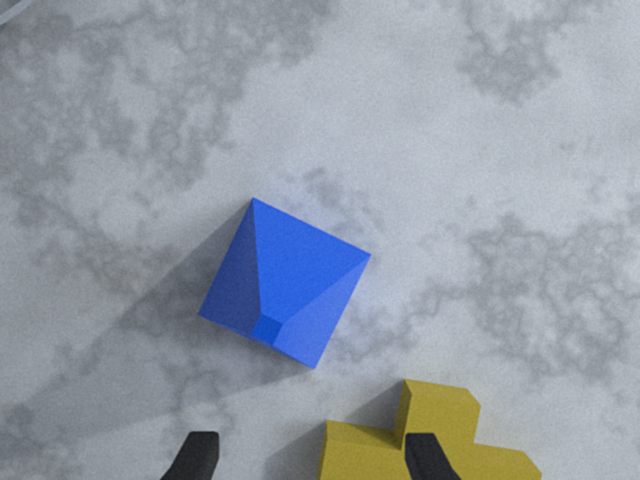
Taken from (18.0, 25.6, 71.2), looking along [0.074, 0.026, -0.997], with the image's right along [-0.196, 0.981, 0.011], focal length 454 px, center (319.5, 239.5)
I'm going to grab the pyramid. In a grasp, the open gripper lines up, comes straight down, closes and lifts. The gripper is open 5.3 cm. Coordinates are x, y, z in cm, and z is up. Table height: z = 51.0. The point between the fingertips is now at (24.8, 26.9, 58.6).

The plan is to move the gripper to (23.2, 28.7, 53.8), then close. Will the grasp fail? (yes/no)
yes

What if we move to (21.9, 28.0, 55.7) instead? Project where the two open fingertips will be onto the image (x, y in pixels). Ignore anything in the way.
(285, 327) and (437, 328)

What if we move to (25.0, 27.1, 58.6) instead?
(223, 455) and (408, 456)
